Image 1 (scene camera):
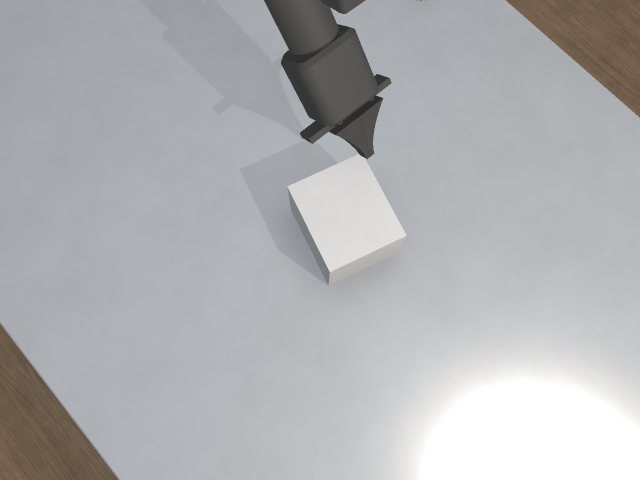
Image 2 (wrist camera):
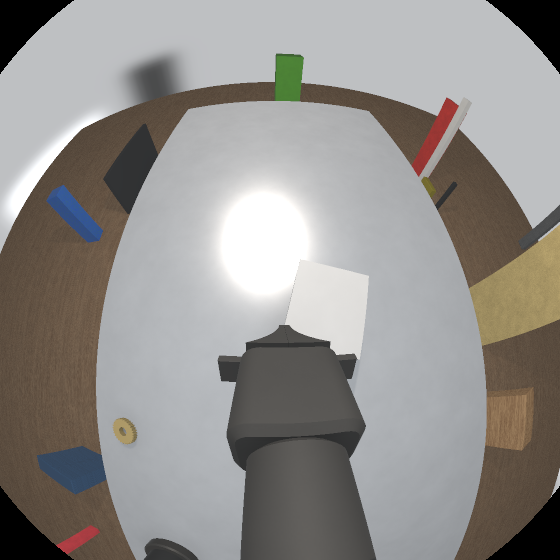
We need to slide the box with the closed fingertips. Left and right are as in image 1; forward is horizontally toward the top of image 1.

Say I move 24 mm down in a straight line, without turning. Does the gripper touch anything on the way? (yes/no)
yes
